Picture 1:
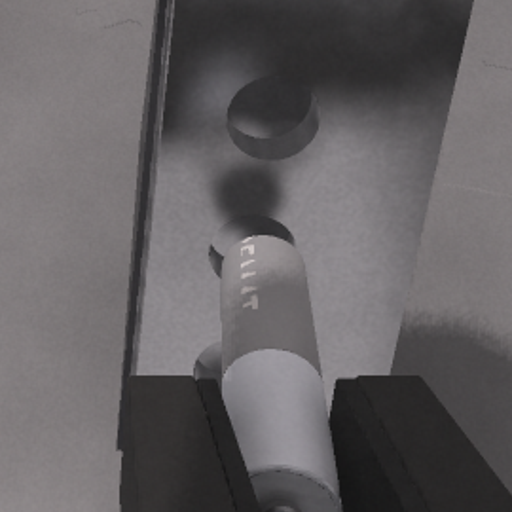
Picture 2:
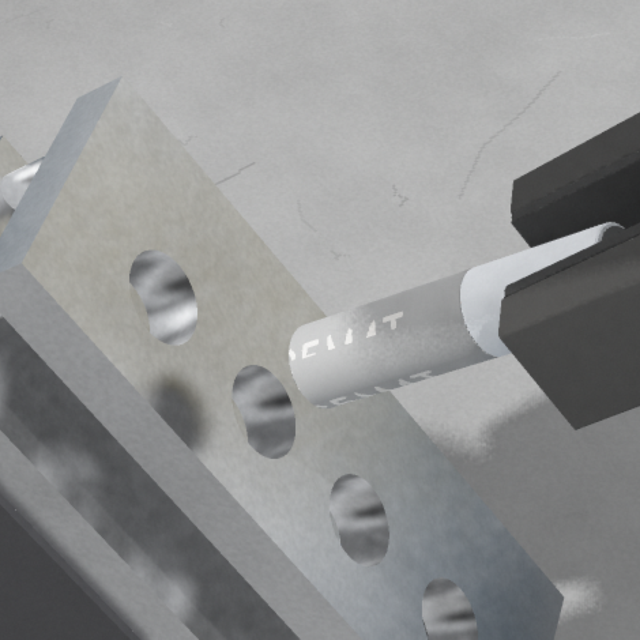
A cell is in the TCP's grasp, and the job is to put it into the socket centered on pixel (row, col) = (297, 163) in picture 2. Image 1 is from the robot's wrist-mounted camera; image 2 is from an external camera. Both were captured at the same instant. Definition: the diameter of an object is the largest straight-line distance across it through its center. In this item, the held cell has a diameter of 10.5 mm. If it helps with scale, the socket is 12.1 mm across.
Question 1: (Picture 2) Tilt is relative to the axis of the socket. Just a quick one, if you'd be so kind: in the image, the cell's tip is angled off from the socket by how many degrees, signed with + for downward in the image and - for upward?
-2°

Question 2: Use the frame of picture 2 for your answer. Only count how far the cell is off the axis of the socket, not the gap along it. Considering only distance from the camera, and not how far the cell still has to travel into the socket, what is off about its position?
It is too far from the camera

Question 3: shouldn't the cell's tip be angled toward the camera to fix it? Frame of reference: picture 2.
yes

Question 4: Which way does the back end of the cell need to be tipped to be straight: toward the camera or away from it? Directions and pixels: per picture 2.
The back end needs to be tipped away from the camera.

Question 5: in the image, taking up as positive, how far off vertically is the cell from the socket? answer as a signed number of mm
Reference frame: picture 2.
-14 mm

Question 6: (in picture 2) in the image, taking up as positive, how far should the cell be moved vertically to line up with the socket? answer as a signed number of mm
+14 mm

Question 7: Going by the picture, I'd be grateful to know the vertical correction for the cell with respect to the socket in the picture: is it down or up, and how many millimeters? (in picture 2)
Up, 14 mm
